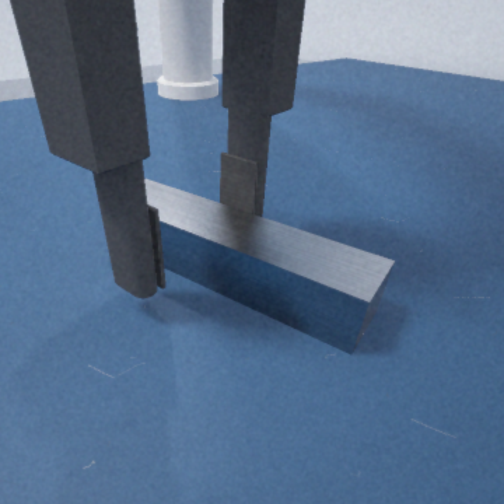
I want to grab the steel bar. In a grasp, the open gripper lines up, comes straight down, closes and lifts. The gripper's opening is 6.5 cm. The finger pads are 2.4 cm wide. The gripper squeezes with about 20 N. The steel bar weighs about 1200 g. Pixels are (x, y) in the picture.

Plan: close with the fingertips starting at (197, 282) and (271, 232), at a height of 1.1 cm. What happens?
It's held firmly, and lifts cleanly.
